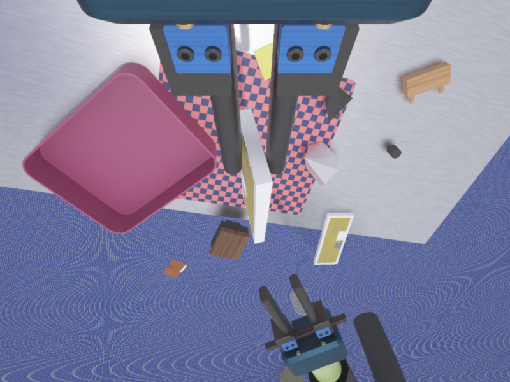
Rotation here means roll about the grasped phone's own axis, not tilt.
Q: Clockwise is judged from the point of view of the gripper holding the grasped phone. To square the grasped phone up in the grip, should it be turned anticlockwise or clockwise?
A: clockwise
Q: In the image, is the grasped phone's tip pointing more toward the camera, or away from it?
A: away
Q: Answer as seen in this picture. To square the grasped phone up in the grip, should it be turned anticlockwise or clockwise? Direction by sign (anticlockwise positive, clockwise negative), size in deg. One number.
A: -13.6
